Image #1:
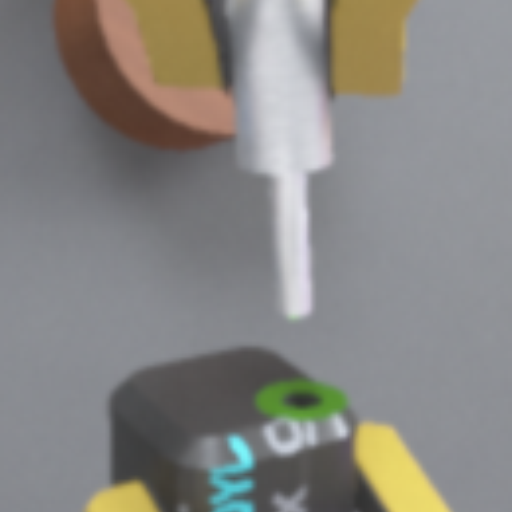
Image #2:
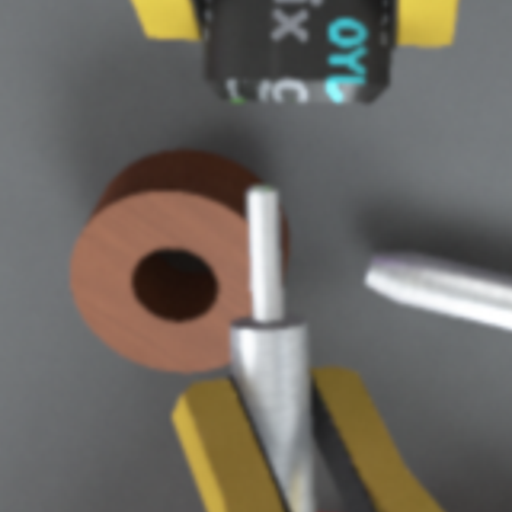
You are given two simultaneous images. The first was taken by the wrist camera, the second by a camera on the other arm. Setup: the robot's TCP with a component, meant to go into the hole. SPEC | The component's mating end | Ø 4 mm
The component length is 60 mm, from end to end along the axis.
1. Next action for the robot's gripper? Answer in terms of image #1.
Tilt the component's tail end 4 deg to the right, pivoting on its tip. Move the component 1 mm to the right and 1 mm away from the viewer. Then slide it straight in.
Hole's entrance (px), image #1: [301, 400]
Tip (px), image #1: [294, 314]
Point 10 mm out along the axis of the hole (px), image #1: [303, 321]
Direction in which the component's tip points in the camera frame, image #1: [0.03, 0.94, 0.33]
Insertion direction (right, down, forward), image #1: [-0.05, 0.94, 0.33]
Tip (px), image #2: [262, 186]
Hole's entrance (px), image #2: [253, 100]
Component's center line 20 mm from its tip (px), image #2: [269, 336]
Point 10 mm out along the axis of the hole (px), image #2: [252, 176]
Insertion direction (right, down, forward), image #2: [0.03, -1.00, -0.08]
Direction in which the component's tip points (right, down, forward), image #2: [-0.03, -0.99, -0.12]
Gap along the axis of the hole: 11 mm
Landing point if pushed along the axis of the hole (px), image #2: [264, 100]
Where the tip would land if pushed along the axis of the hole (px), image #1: [292, 404]
